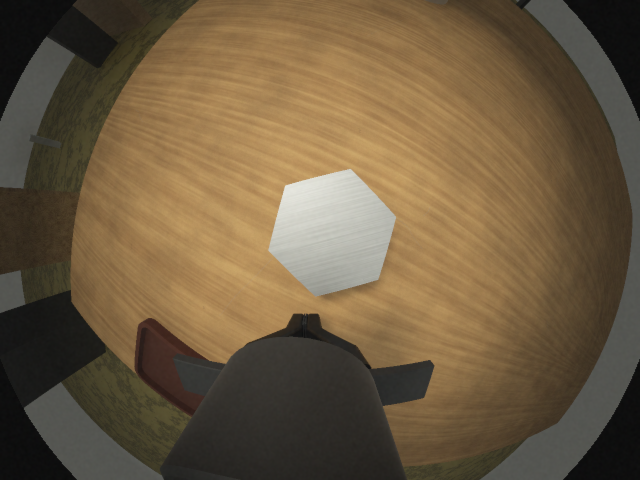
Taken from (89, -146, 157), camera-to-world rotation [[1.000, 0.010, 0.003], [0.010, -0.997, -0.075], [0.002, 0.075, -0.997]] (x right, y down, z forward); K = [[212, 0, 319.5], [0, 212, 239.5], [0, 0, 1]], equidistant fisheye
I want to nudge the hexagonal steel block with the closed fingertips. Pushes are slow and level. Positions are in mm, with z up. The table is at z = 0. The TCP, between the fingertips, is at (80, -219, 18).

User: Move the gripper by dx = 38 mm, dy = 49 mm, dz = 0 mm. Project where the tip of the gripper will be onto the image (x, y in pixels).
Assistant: (362, 261)

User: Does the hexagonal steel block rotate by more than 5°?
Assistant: Yes.

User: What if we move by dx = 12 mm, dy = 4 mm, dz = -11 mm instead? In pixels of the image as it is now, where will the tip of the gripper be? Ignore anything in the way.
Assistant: (322, 316)

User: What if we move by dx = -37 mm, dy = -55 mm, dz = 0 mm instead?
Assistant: (263, 378)
